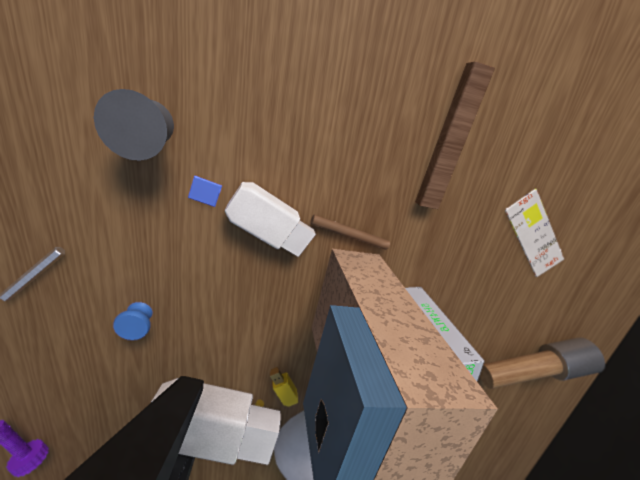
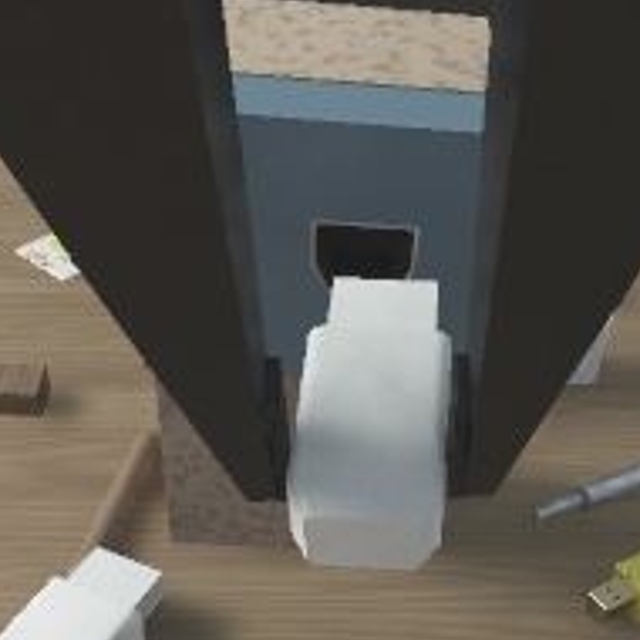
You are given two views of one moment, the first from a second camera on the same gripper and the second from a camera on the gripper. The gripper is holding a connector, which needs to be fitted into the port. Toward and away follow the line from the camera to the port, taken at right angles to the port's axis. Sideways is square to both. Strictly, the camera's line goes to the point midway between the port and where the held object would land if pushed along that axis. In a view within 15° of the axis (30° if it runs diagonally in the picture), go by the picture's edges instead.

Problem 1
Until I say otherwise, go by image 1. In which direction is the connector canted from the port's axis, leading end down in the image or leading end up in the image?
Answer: down
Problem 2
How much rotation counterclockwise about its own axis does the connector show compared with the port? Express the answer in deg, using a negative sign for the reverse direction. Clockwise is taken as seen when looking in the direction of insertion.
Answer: 5
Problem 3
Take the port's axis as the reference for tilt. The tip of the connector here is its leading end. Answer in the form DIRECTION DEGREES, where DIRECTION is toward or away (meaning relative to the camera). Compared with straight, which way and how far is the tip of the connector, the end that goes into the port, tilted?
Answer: toward 2
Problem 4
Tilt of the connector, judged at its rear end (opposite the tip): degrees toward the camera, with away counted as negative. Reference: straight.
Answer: -2°
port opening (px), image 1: (320, 422)
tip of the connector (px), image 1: (275, 434)
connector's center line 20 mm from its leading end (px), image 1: (233, 426)
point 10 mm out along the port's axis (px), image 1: (300, 422)
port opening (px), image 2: (363, 259)
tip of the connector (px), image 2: (386, 308)
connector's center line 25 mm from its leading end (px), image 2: (376, 404)
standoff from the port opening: 22 mm
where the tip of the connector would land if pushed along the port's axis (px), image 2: (384, 248)
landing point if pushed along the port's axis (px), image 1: (319, 434)
